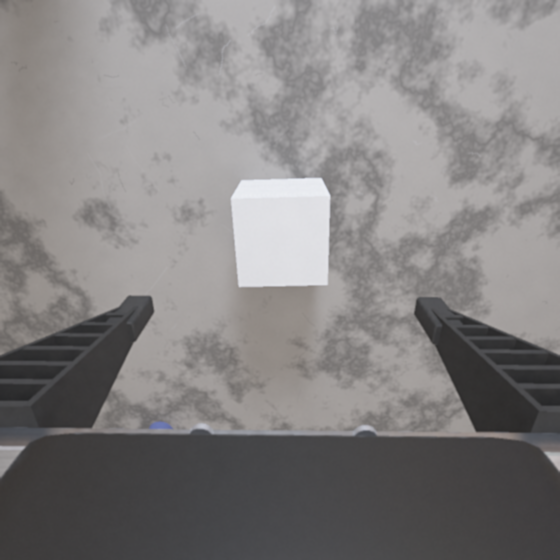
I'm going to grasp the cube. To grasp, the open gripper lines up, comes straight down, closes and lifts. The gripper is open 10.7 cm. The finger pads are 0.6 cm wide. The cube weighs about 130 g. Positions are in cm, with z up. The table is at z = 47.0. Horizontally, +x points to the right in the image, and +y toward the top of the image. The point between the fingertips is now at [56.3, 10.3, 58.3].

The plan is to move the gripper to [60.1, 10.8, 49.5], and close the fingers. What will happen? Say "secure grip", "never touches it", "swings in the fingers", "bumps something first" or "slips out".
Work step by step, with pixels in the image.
Open fingertips: [258, 228] and [430, 229]
Their height above the table: 2.5 cm
Way in: a finger hits the cube at [237, 237].
Answer: bumps something first

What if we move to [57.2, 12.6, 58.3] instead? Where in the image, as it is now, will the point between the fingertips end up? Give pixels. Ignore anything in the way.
[305, 252]

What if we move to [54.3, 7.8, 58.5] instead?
[236, 355]

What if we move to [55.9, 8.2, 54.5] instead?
[275, 303]

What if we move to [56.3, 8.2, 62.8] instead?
[283, 428]

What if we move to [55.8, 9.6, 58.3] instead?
[271, 319]

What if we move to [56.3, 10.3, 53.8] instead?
[284, 262]

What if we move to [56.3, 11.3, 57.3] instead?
[283, 271]

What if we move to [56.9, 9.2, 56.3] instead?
[295, 305]
